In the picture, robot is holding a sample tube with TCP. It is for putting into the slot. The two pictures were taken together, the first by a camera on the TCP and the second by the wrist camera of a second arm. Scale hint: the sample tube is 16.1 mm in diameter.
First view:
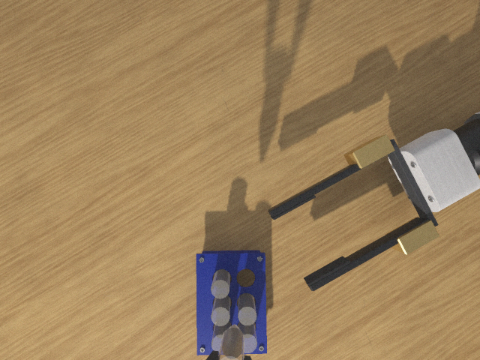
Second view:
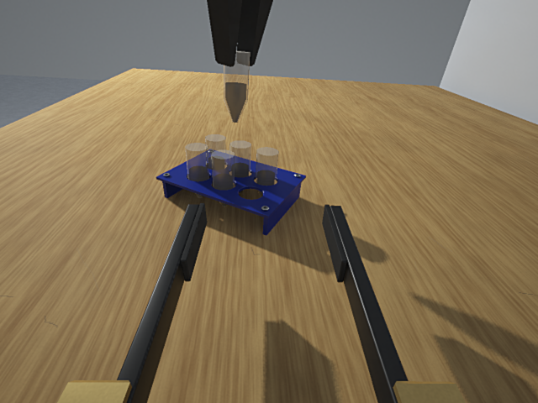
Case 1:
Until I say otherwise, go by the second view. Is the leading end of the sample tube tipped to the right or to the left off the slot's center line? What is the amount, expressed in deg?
1° left
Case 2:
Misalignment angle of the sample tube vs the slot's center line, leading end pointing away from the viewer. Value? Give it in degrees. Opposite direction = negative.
-3
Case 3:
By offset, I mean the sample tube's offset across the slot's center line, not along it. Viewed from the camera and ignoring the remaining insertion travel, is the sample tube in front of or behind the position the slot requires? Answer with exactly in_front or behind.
behind
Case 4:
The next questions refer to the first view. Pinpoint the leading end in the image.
(234,326)
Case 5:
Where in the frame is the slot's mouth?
(245,278)
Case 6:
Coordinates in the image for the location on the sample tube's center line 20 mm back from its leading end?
(232,344)
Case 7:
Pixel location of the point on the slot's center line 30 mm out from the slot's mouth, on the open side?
(247,292)
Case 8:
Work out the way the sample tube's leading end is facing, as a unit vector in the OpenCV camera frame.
[0.05, 0.03, 1.00]
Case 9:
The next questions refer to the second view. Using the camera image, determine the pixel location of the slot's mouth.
(250,192)
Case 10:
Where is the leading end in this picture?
(235,121)
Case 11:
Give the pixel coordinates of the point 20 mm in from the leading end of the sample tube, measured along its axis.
(235,90)
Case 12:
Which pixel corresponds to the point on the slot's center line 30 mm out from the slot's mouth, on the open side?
(252,153)
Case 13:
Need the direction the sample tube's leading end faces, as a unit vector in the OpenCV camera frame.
[-0.08, 0.87, 0.49]
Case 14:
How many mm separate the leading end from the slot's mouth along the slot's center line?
44 mm
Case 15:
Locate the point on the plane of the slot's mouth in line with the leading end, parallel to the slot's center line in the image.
(235,179)
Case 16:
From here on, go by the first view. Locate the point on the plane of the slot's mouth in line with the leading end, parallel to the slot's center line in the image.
(235,299)
